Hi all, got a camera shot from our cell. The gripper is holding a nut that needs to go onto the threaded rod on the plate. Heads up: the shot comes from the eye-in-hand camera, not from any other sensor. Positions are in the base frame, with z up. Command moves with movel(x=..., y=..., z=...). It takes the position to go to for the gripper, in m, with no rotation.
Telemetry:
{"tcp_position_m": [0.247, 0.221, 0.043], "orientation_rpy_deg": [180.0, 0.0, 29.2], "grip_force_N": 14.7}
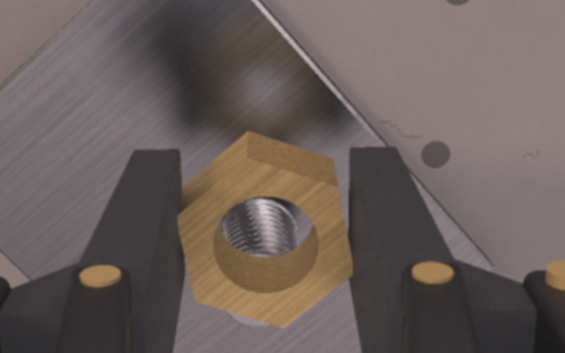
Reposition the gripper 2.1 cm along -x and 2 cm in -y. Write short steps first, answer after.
Now at [0.247, 0.221, 0.043]
Move by [-0.021, -0.020, 0.000]
x: 0.247 - 0.021 = 0.226
y: 0.221 - 0.020 = 0.201
z: 0.043 + 0.000 = 0.043
Answer: movel(x=0.226, y=0.201, z=0.043)
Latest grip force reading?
14.7 N
